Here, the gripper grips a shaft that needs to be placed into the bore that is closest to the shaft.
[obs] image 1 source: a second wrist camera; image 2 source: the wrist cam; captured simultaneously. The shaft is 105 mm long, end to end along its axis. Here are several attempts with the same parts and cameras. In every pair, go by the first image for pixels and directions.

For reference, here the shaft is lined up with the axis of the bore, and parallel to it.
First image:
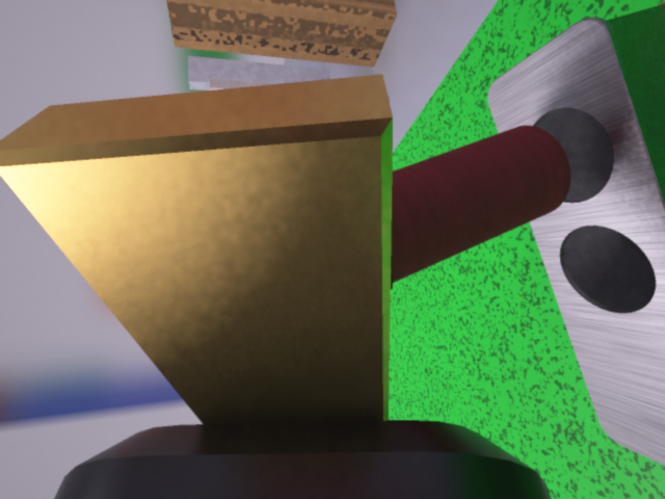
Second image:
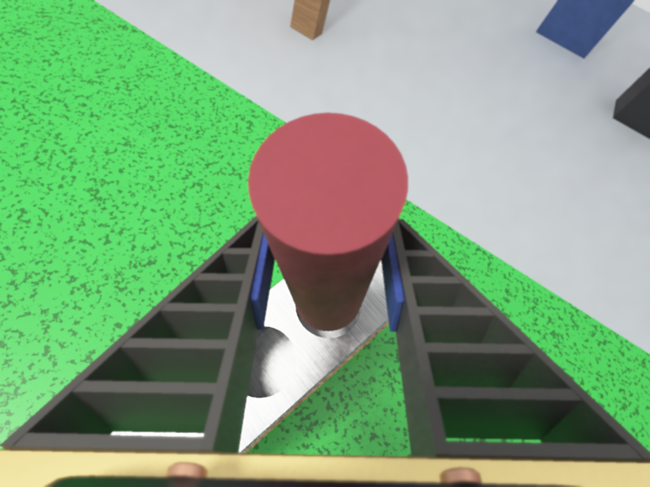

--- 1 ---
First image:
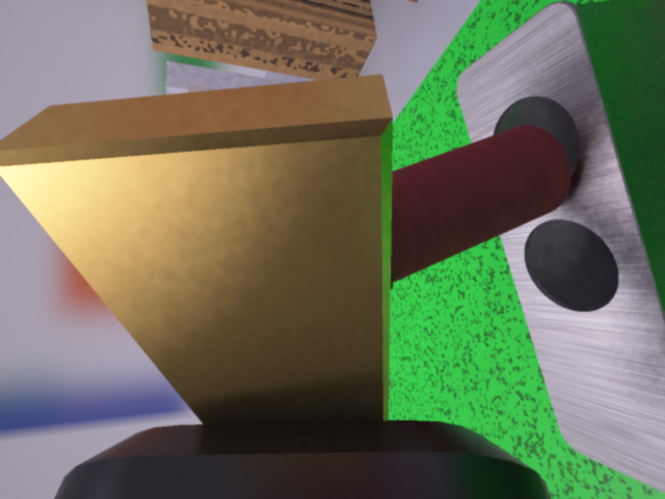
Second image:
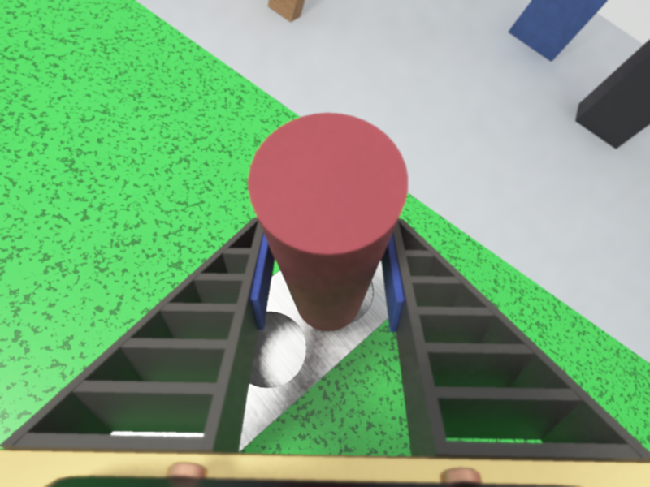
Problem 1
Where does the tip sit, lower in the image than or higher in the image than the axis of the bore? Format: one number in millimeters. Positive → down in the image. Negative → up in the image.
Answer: 7.0
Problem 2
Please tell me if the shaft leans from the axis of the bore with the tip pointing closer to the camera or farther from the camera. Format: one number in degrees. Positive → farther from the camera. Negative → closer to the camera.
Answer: -5

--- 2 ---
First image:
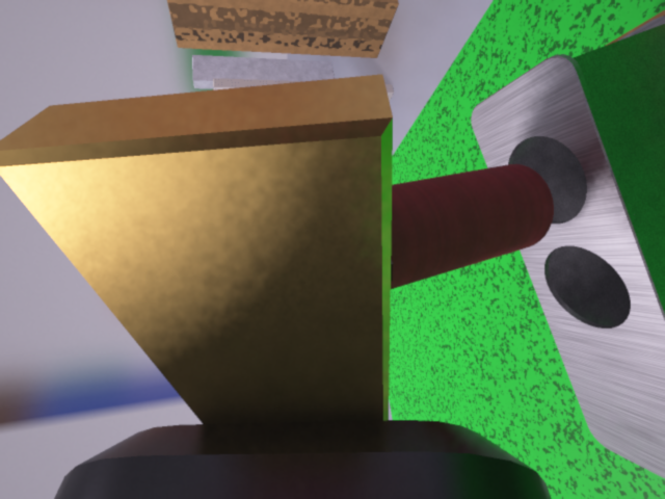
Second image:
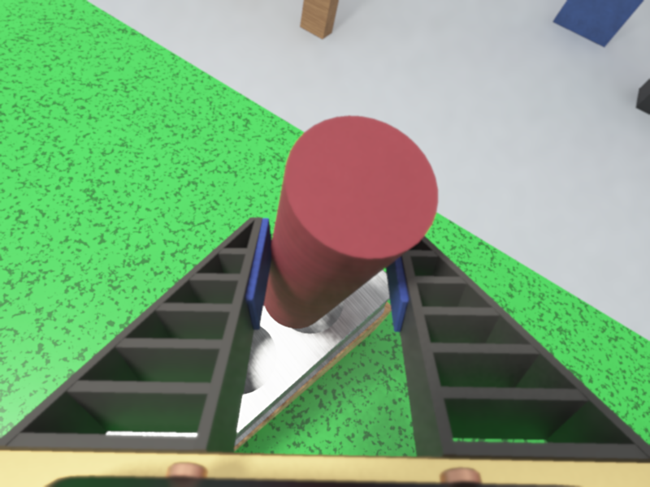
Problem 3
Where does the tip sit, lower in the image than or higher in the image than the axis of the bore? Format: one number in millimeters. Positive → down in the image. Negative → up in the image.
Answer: 3.7
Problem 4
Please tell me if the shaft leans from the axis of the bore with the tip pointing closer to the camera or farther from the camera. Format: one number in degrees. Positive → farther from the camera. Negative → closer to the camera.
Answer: 11

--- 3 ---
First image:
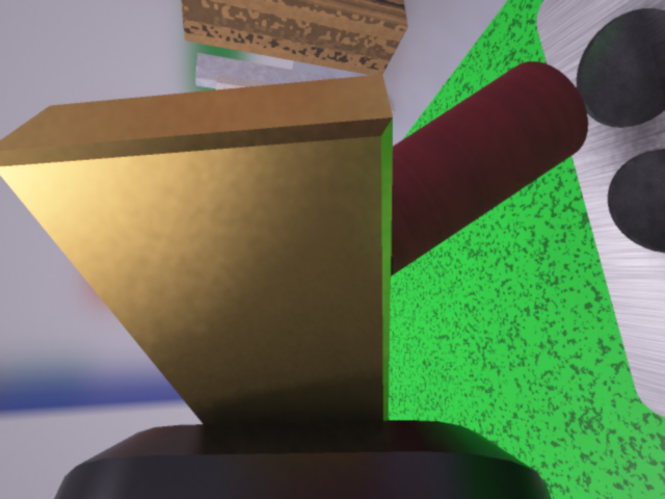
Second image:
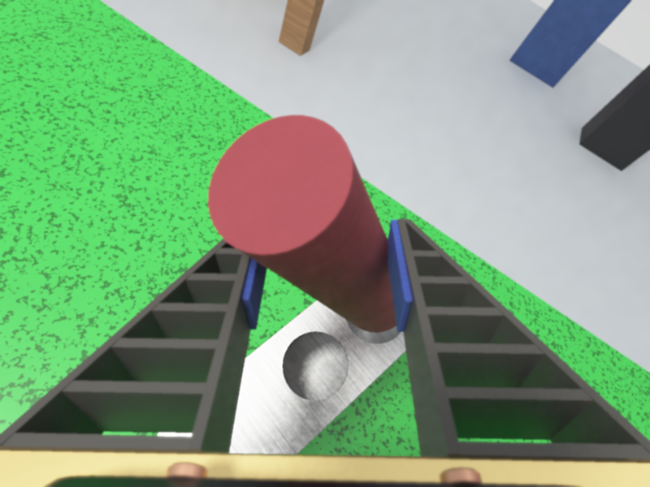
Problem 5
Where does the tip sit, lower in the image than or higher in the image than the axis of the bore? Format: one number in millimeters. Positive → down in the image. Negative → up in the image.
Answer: 5.8
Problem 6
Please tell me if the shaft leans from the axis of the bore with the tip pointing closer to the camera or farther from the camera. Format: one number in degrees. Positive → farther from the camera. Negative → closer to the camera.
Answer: -9

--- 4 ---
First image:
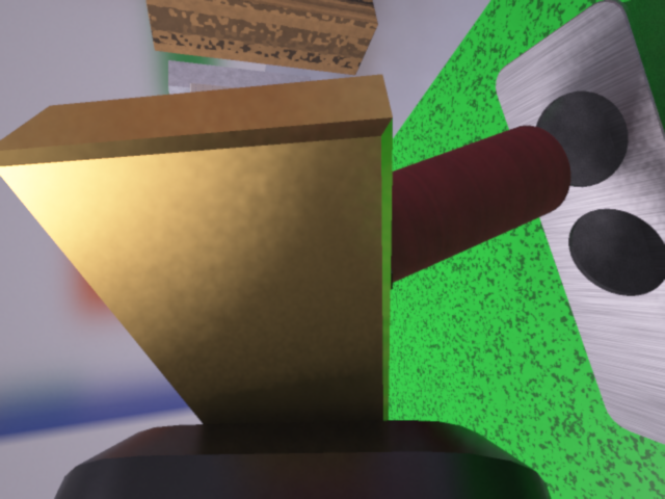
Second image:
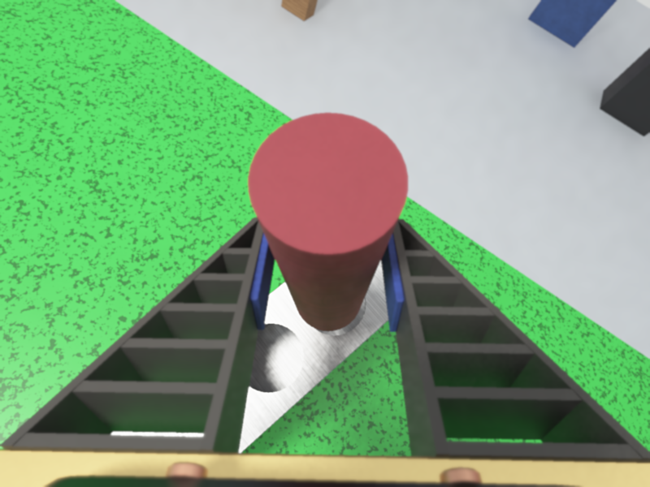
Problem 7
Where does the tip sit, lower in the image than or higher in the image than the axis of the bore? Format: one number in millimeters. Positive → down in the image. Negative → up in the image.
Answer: 3.5
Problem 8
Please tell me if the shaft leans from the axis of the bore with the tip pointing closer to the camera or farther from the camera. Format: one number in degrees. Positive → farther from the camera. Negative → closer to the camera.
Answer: -3

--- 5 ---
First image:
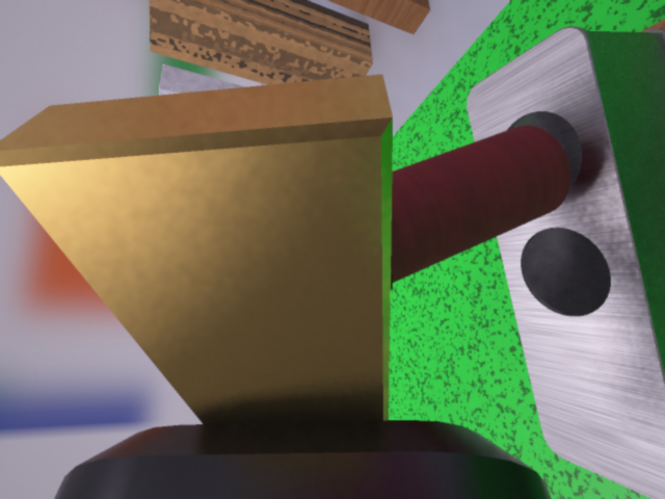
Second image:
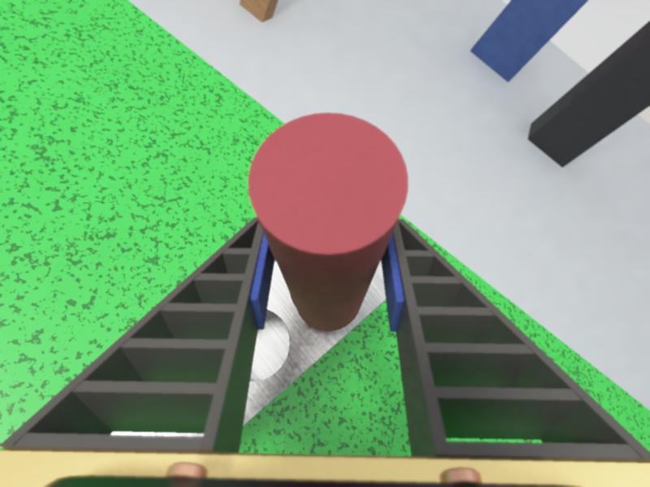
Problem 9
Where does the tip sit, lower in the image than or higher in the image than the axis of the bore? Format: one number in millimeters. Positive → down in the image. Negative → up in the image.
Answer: 3.5
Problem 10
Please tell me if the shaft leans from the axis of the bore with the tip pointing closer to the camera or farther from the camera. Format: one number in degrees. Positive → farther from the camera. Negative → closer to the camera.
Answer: -7
